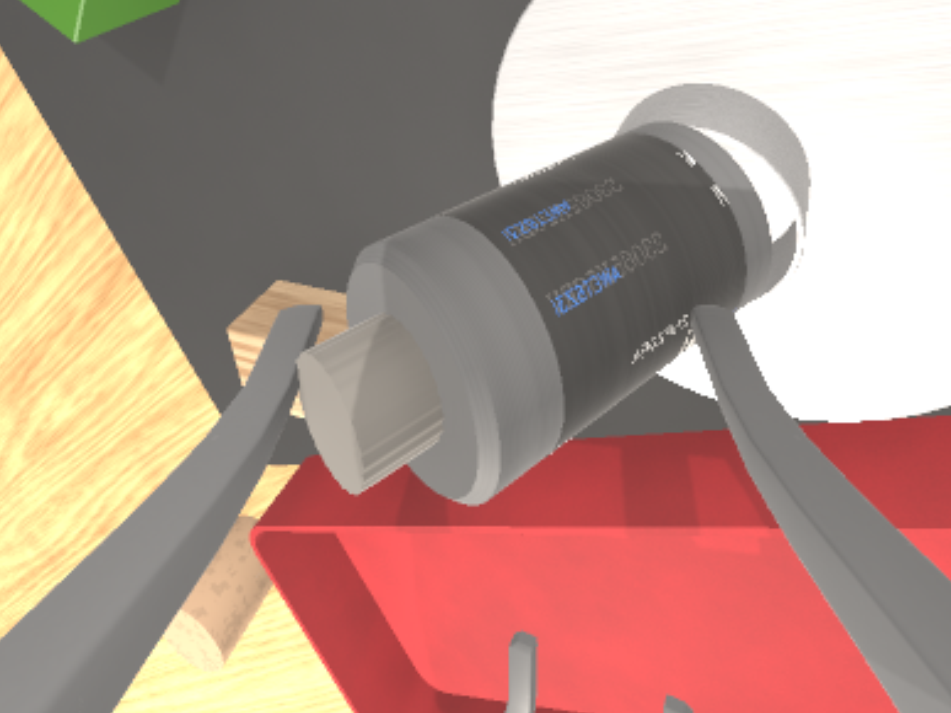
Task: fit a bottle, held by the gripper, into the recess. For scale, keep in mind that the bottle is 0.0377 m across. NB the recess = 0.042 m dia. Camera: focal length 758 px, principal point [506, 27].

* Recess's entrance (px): [689, 223]
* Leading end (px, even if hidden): [690, 212]
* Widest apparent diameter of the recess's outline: 211 px
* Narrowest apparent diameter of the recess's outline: 166 px
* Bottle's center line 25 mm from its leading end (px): [600, 264]
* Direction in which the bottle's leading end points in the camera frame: [0.77, -0.21, 0.61]
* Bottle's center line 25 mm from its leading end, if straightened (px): [661, 294]
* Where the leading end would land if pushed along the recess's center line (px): [698, 188]

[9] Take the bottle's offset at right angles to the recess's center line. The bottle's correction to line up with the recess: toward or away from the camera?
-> Away

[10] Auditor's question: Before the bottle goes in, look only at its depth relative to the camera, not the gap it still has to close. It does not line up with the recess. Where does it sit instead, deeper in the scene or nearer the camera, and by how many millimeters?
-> Nearer the camera, 9 mm

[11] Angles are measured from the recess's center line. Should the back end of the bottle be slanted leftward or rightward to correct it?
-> It should be slanted rightward.

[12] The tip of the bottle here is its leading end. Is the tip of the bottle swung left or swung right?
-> It's swung right.
